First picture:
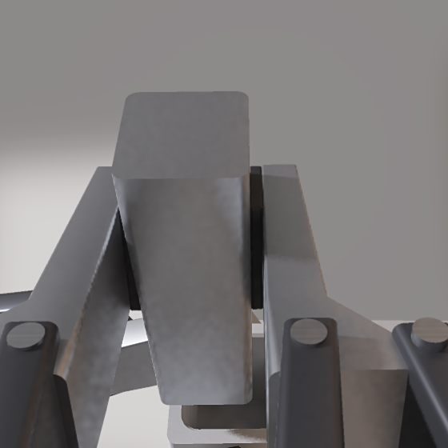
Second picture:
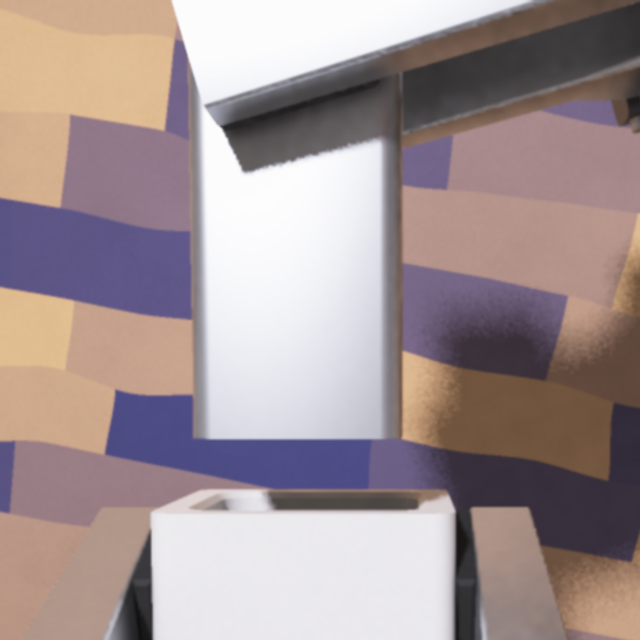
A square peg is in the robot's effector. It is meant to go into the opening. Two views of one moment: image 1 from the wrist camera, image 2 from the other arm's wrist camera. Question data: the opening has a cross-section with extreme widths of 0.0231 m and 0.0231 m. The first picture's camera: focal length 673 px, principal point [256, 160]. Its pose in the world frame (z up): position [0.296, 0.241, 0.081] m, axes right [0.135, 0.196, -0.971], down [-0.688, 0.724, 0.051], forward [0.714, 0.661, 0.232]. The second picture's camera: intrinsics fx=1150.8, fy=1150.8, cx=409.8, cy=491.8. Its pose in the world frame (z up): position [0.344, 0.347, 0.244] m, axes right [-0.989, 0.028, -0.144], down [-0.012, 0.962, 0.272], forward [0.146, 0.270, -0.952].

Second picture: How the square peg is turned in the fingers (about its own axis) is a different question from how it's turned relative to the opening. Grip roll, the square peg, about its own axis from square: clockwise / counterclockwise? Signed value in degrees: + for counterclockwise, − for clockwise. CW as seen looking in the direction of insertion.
0
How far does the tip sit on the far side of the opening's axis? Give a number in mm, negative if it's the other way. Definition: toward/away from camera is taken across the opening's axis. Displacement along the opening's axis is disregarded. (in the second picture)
-6.1
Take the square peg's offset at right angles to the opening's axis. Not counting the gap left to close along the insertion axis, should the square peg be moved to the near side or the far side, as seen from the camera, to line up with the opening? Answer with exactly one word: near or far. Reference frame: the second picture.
far
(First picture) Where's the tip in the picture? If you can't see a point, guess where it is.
[207, 362]
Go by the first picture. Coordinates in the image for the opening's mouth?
[235, 379]
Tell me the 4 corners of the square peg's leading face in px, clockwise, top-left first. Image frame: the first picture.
[167, 324], [252, 323], [252, 404], [159, 405]
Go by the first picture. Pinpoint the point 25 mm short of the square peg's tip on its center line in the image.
[201, 298]
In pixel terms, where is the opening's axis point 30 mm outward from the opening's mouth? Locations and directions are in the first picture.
[231, 306]
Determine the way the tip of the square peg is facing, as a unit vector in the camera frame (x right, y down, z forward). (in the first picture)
[0.00, 0.72, 0.69]
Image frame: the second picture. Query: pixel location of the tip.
[305, 435]
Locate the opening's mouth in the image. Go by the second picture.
[314, 500]
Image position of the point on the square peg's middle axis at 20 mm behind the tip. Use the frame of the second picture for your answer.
[304, 240]
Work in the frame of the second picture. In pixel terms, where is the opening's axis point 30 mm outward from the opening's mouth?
[312, 223]
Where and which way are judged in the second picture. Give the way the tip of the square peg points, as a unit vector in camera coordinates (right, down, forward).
[0.00, 1.00, 0.08]
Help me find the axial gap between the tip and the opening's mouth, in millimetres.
7.3
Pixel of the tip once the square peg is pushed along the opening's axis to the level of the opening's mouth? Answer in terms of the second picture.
[305, 505]
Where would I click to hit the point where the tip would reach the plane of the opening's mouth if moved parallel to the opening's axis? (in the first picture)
[209, 378]
